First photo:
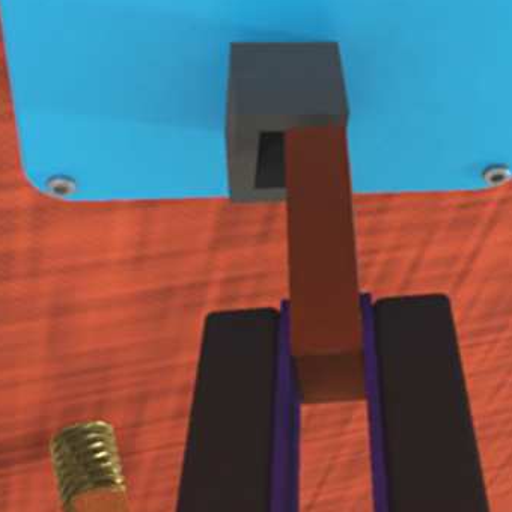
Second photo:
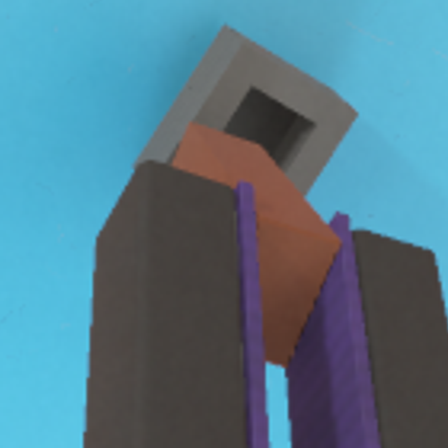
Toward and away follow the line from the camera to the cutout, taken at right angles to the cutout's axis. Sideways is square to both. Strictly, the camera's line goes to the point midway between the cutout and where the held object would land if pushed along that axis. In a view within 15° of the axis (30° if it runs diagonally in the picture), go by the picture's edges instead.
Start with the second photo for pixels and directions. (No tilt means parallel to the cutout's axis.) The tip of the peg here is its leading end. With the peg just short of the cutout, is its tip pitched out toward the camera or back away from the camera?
Out toward the camera
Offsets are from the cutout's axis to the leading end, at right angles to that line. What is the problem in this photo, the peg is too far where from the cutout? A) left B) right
A
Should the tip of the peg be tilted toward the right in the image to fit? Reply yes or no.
yes
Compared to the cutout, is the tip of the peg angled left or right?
Left.
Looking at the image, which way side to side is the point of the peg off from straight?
Left
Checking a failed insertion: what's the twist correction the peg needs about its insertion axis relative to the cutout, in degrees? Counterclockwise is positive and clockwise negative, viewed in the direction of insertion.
-11°
